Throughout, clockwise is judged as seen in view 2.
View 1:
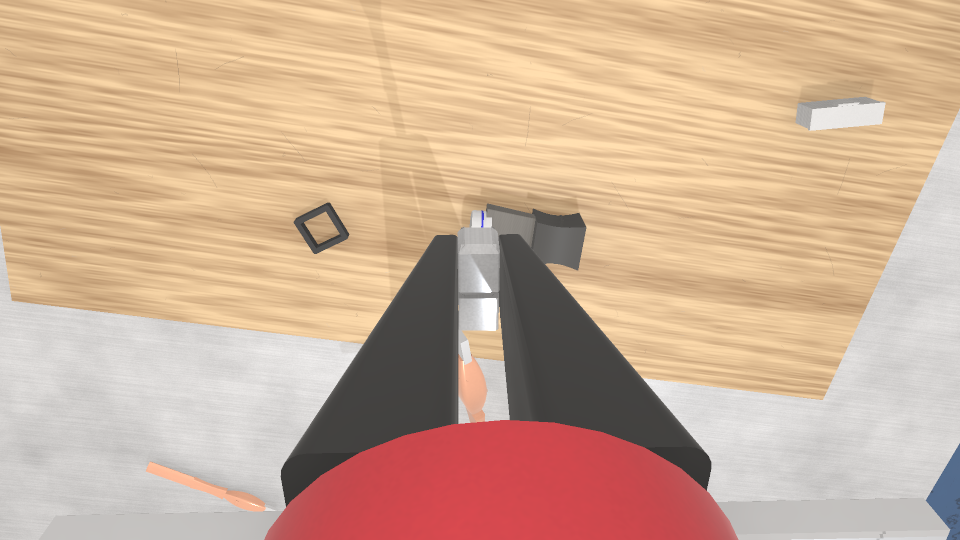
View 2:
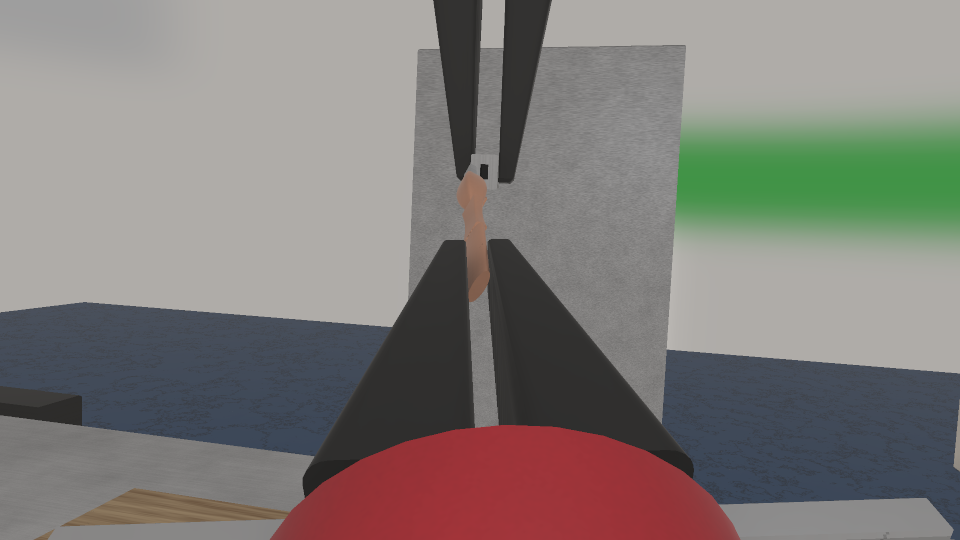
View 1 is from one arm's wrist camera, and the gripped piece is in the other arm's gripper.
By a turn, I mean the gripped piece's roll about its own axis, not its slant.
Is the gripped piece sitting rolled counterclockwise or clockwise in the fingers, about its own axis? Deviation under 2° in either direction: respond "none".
Clockwise

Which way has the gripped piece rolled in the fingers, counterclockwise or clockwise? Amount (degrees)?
29° clockwise
